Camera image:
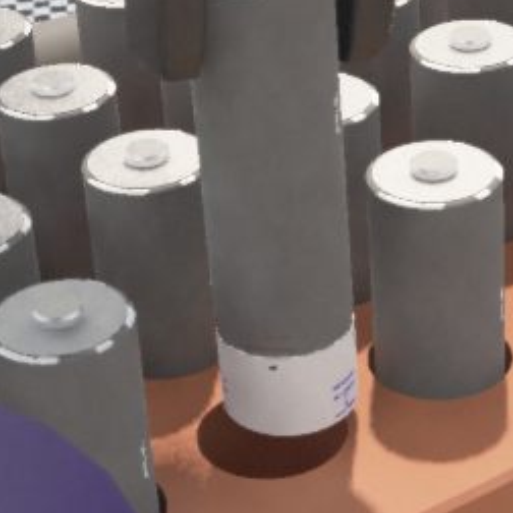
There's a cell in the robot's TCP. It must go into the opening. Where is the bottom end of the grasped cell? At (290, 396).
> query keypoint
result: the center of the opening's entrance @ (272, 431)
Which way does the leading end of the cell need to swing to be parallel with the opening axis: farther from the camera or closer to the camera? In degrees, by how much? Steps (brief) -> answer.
If it were straight, the cell would be seen about 54° from end-on
It's seen about 54° from end-on
Its tail end leans 54 - 54 = 0°
So: 0°

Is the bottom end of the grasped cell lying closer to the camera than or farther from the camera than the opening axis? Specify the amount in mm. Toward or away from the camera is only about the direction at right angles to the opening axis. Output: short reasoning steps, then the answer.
Leading end at (290, 396), opening at (272, 431)
Gap along the axis ≈ 2.6 mm
Pushed straight in, it lands at (292, 416)
Its miss has a component of 13.2 px farther from the camera
Scale that way ≈ 5.68 px/mm
Offset = 13.2 / 5.68 = 2.3 mm
So: Farther, 2.3 mm
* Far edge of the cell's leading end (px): (287, 358)
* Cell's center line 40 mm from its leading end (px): (263, 56)
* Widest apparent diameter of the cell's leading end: 135 px
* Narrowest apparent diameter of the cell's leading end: 80 px
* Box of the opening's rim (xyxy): [196, 386, 348, 479]
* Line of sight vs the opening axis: 53°
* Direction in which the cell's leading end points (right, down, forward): [0.08, 0.87, 0.48]
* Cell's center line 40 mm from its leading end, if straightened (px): (264, 54)
